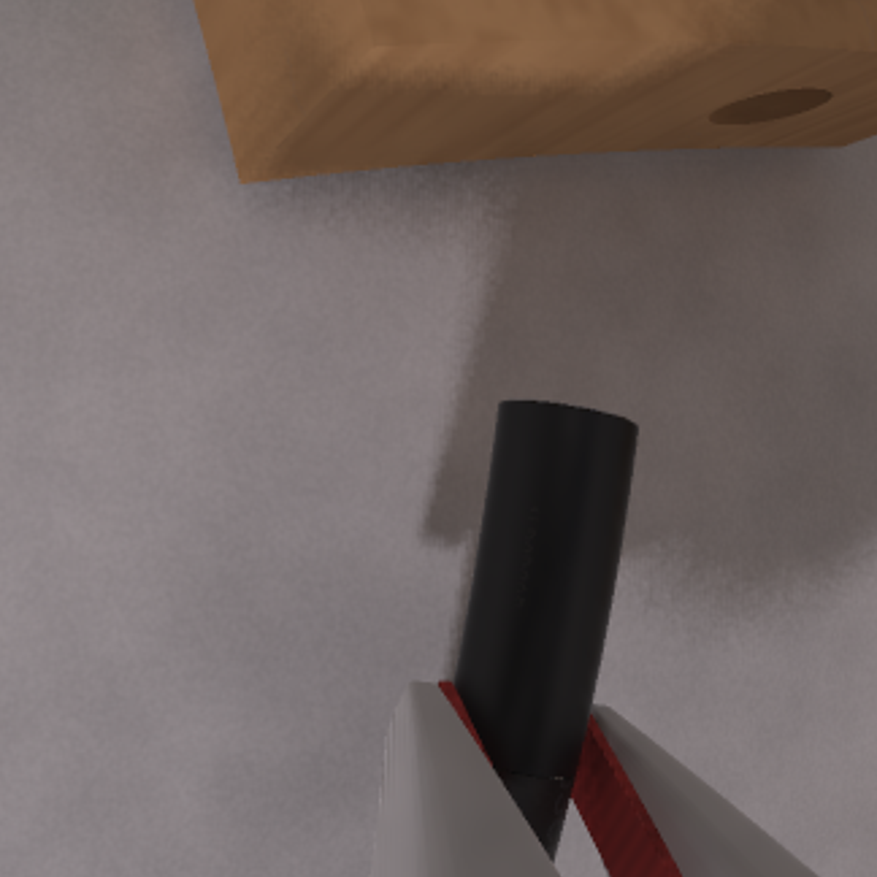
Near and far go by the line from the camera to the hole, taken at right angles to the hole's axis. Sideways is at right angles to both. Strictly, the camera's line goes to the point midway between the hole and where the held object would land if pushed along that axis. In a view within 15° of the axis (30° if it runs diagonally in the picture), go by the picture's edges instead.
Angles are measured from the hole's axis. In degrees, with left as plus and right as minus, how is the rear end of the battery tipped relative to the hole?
+16°
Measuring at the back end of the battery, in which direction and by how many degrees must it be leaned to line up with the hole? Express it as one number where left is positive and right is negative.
-16°
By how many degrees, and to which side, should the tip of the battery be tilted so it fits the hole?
16° to the left
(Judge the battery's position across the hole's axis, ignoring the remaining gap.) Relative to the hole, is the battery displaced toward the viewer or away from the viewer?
Toward the viewer
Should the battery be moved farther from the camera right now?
Yes
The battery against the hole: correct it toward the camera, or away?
away
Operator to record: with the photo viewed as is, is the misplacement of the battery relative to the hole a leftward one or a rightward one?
Leftward
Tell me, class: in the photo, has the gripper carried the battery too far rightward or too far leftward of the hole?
It has carried it too far leftward.
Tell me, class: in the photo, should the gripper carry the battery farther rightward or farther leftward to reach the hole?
It should carry it farther rightward.
